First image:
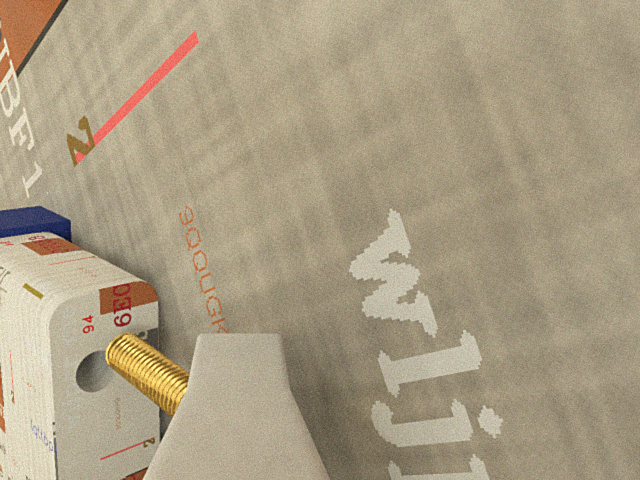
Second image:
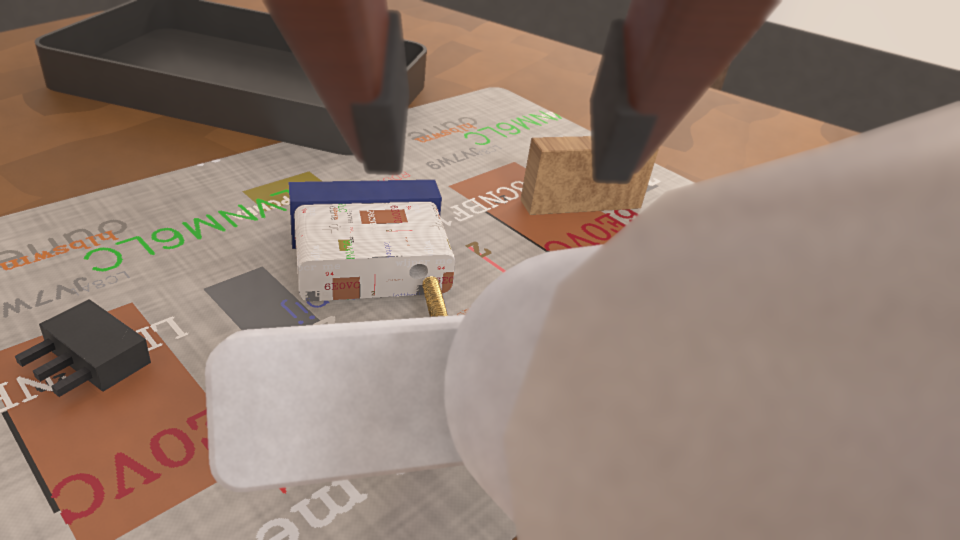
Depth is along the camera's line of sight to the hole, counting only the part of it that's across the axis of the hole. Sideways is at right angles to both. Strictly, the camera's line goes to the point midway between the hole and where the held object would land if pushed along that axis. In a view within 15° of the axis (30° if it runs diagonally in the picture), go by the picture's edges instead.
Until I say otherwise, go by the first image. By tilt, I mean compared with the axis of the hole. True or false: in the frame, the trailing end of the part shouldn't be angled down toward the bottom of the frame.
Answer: True
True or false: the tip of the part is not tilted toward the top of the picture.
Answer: False
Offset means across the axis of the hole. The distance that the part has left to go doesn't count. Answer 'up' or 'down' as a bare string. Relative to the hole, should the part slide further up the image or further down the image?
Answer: down
